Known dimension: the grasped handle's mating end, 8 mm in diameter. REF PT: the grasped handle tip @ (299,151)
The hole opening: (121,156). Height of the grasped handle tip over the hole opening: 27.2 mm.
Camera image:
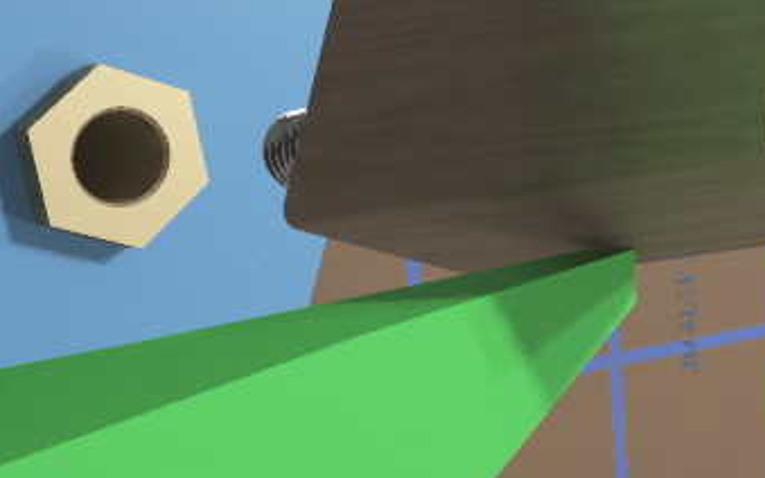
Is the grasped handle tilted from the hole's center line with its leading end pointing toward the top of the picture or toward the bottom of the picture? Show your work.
Leading end at (299,151)
50 mm back along its center line: (615,98)
If it were straight, that would be at (633,146)
The difference has a component of 48.3 px toward the top of the picture
At about 12.44 px/mm, that's 48.3 / 12.44 = 3.9 mm
Its rear end leans asin(3.9 / 50) = 4° that way, so its leading end points toward the bottom of the picture
So: Down

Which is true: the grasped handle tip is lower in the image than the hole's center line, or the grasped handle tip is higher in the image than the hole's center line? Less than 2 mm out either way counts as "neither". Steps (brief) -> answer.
Leading end at (299,151), hole at (121,156)
Gap along the axis ≈ 27.2 mm
Pushed straight in, it lands at (159,153)
Its miss has a component of 2.6 px toward the top of the picture
Scale that way ≈ 9.6 px/mm
Offset = 2.6 / 9.6 = 0.3 mm
So: neither

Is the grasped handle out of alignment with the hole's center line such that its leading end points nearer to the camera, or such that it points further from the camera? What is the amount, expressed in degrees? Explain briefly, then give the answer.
If it were straight, the grasped handle would be seen about 30° from end-on
It's seen about 29° from end-on
Its rear end leans 30 - 29 = 1° nearer to the camera, so its leading end points further from the camera
So: 1° further

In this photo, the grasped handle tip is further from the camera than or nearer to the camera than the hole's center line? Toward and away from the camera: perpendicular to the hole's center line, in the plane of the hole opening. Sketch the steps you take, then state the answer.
Leading end at (299,151), hole at (121,156)
Gap along the axis ≈ 27.2 mm
Pushed straight in, it lands at (159,153)
Its miss has a component of 38.2 px further from the camera
Scale that way ≈ 9.44 px/mm
Offset = 38.2 / 9.44 = 4.0 mm
So: Further
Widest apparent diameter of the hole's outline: 93 px
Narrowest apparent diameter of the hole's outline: 90 px
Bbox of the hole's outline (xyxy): [74, 110, 166, 202]
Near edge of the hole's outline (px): (74,157)
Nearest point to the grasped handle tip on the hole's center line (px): (259,154)
